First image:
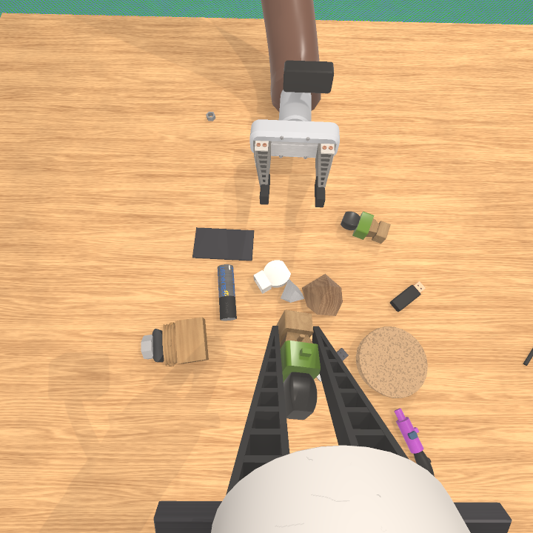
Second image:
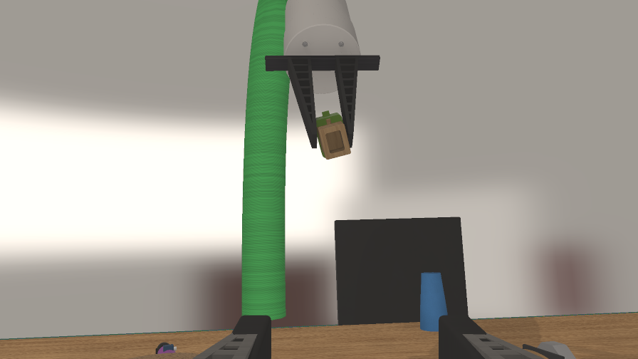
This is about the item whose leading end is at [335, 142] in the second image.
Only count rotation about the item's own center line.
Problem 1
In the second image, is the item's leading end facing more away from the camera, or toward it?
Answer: Toward
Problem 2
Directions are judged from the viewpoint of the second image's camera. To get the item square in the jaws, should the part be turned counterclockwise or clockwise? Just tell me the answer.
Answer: Clockwise
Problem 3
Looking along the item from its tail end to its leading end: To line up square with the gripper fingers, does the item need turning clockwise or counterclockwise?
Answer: Counterclockwise
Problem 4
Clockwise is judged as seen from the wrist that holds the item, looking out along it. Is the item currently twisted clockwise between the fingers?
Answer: Yes
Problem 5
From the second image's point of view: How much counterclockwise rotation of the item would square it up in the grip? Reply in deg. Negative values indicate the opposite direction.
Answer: -14
